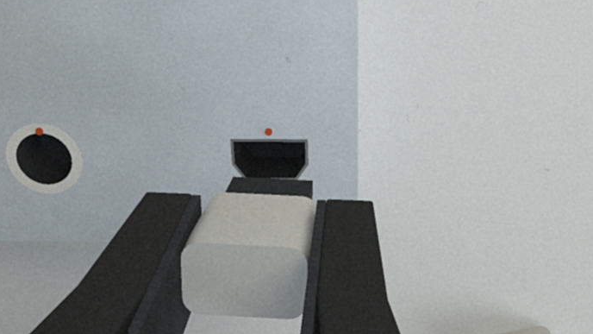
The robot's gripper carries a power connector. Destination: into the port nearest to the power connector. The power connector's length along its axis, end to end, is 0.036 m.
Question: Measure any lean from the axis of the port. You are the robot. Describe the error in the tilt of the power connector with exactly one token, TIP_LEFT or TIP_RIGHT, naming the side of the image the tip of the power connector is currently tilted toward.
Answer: TIP_RIGHT
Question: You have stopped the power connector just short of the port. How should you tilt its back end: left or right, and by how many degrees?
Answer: Right, 2°
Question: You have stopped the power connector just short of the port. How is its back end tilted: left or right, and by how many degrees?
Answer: Left, 2°
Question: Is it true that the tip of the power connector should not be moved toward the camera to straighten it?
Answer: No
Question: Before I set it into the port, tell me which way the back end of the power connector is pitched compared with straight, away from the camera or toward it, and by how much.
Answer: Toward the camera by 2°
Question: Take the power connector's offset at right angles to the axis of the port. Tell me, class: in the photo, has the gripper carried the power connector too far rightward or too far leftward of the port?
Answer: It has carried it too far rightward.
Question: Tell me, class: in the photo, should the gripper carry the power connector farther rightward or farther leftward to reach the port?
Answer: It should carry it farther leftward.
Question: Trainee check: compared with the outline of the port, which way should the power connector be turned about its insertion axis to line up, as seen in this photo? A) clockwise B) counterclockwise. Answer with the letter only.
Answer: B
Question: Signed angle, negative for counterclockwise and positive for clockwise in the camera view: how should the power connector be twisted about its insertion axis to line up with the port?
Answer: -2°
